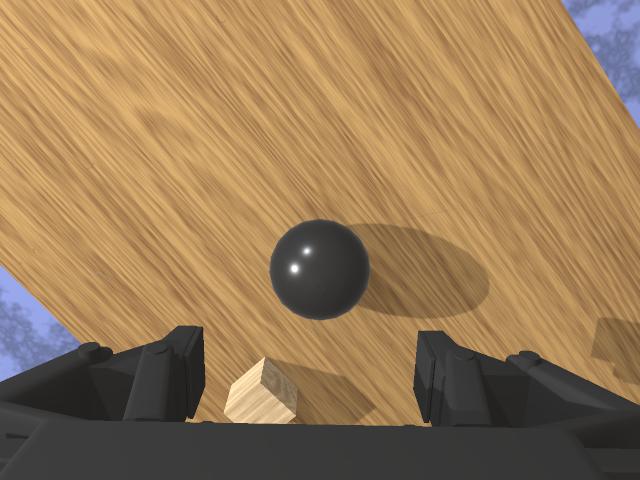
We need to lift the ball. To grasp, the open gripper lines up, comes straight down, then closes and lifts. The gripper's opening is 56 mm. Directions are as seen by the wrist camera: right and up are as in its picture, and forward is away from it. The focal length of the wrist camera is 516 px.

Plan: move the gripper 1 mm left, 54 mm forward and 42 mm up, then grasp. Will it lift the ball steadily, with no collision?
No

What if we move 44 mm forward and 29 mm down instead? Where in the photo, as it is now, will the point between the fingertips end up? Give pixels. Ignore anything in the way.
(312, 413)
